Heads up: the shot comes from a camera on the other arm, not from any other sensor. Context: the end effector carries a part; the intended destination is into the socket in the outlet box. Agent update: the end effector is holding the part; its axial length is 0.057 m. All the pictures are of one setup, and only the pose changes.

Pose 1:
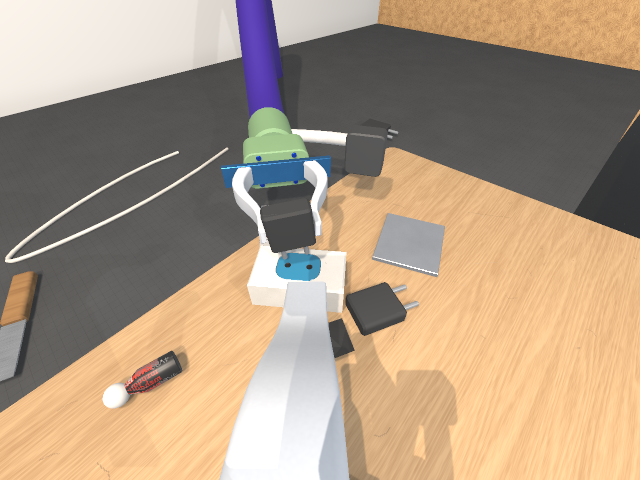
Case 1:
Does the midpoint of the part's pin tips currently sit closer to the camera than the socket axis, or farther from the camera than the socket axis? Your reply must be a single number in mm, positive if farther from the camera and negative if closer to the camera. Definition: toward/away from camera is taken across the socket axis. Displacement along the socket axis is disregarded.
2.0
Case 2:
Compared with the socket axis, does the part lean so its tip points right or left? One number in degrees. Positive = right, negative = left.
5
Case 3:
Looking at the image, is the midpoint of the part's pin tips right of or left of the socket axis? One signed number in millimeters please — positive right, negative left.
-1.4
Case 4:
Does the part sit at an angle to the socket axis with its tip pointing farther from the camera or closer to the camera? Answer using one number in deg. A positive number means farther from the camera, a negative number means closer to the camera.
6
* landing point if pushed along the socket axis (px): (296, 264)
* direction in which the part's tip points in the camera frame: [0.07, 0.62, 0.78]

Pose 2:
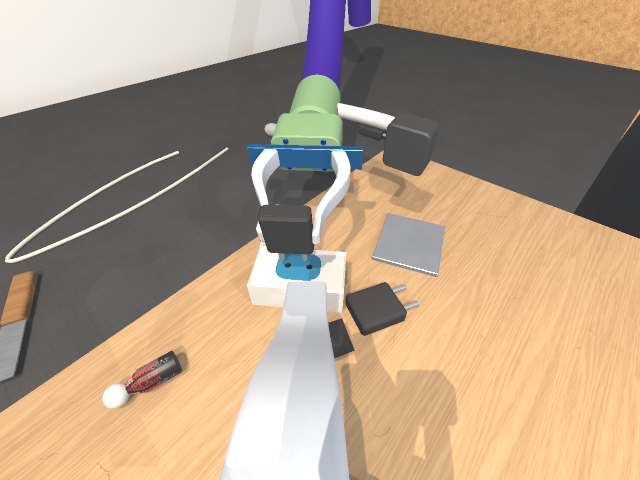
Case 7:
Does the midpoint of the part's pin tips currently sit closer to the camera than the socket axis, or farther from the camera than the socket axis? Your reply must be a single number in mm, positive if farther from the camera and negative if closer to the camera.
-4.9
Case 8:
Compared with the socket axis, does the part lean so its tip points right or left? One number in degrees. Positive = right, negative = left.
3
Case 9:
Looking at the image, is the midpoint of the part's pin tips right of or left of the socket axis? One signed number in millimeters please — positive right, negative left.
-3.6
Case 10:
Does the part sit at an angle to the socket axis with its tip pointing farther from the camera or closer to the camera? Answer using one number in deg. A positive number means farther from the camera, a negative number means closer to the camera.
7
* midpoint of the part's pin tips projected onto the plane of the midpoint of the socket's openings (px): (294, 270)
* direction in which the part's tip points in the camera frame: [0.05, 0.61, 0.79]

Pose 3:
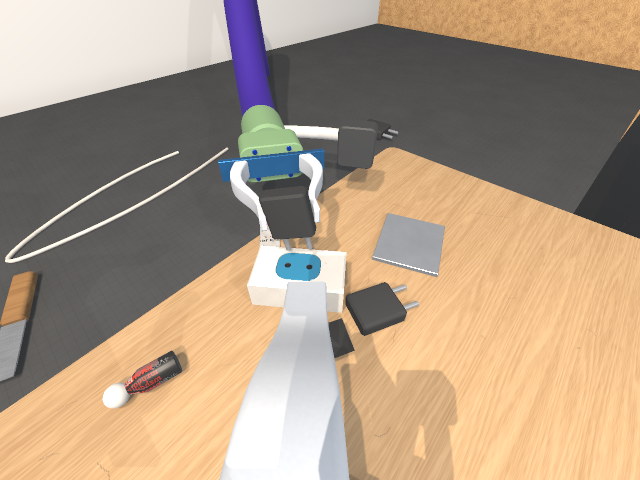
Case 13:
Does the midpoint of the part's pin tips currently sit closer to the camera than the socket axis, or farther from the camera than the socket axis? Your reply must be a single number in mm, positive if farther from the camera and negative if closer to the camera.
8.6
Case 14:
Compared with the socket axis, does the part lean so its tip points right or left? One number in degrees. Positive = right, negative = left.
10
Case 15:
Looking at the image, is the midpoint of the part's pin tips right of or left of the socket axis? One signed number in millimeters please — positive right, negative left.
1.9
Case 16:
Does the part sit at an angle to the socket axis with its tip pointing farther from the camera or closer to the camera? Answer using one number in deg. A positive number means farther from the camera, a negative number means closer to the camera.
-7
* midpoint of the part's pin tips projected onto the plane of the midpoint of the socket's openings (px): (300, 258)
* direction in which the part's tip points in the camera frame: [0.19, 0.76, 0.62]

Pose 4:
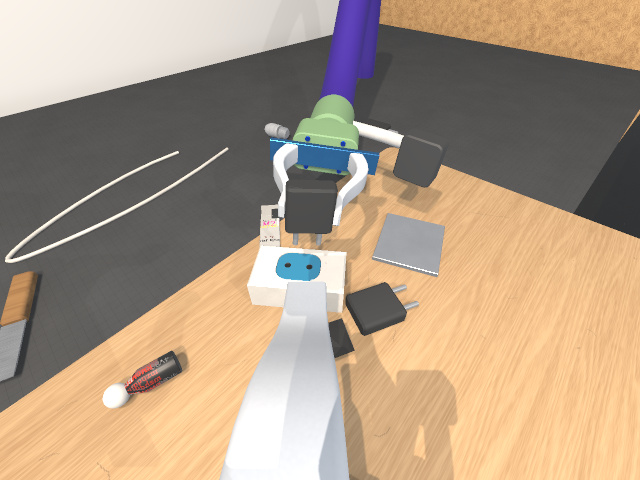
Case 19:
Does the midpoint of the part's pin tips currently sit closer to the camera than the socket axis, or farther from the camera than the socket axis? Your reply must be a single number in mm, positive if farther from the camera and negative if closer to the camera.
2.2
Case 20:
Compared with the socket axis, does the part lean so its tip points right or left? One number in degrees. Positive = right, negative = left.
-6
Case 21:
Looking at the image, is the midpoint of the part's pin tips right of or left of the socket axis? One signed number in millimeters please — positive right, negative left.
8.2
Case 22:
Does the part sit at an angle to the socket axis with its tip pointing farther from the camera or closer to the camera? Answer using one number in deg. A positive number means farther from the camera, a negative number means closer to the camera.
-2
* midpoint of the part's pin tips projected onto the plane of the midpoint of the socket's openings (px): (307, 263)
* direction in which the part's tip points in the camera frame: [-0.09, 0.74, 0.67]

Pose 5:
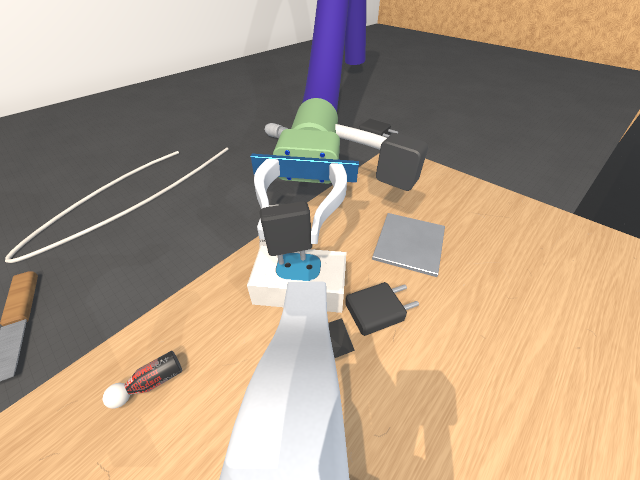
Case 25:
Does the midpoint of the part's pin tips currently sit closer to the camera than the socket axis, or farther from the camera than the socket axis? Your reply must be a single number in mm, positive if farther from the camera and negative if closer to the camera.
1.3
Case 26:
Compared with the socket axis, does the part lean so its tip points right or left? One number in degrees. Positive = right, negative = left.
2
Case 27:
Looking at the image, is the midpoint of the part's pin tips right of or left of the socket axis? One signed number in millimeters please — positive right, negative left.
-5.0
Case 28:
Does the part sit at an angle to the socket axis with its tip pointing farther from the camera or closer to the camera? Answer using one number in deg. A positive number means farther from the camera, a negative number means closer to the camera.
0
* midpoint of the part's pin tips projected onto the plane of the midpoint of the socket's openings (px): (292, 265)
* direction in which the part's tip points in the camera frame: [0.04, 0.71, 0.71]

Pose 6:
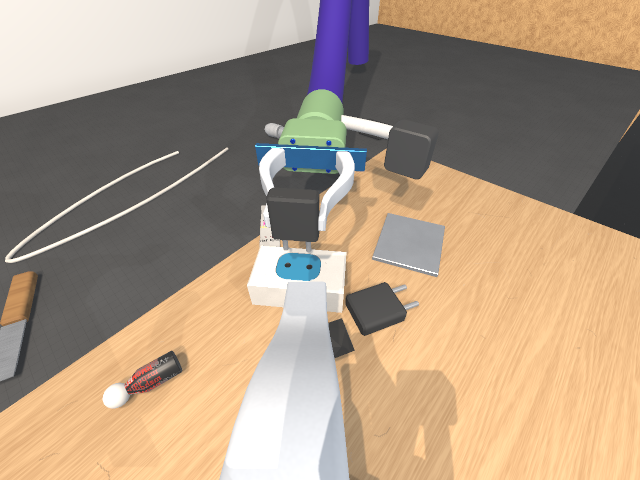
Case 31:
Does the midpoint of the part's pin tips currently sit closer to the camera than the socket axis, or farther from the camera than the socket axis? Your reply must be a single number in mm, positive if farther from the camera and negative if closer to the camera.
0.0
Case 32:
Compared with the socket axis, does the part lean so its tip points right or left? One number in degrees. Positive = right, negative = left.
0
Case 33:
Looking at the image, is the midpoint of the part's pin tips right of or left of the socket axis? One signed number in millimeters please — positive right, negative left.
0.0
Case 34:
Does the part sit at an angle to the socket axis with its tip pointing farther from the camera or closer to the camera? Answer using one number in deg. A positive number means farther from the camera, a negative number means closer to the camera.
0
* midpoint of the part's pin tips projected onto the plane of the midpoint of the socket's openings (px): (298, 265)
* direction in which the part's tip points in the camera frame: [0.00, 0.71, 0.71]

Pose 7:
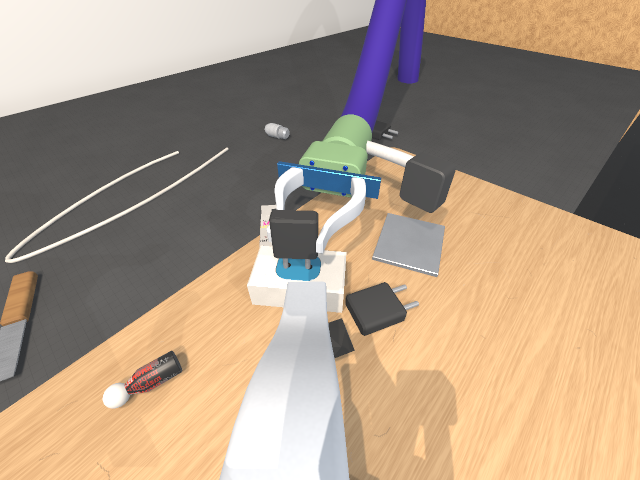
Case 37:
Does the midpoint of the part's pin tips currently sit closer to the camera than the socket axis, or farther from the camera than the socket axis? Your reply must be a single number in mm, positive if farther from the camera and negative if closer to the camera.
-1.6
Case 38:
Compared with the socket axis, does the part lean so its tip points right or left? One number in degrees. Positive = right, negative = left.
-1
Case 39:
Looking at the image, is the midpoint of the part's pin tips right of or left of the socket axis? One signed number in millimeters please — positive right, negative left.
-1.6
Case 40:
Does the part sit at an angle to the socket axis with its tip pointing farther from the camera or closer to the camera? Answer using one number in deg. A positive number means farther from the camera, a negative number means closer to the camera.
-2
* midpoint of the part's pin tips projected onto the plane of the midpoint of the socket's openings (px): (296, 267)
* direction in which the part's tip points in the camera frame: [-0.01, 0.74, 0.67]

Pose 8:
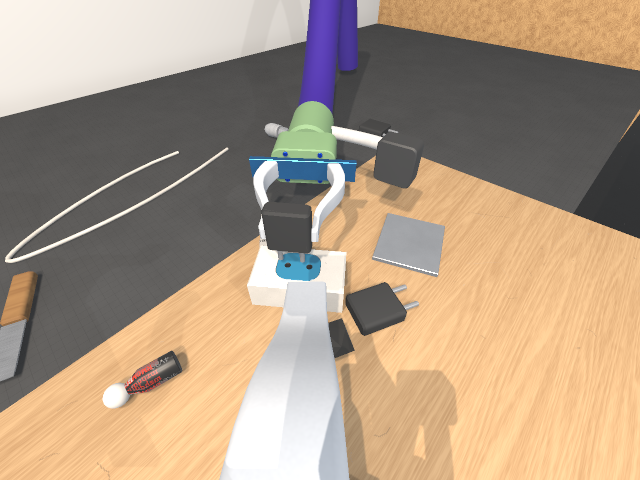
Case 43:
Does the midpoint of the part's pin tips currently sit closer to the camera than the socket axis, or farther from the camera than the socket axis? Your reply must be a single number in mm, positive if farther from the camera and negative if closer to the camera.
2.7
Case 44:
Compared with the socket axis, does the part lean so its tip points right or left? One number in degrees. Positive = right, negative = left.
0
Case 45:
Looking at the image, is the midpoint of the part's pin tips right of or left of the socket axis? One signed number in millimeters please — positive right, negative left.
-5.5
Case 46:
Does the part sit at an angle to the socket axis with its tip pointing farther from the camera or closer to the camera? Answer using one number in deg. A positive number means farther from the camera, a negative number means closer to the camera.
0
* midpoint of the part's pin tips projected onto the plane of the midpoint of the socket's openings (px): (292, 264)
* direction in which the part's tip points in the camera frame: [0.00, 0.71, 0.71]
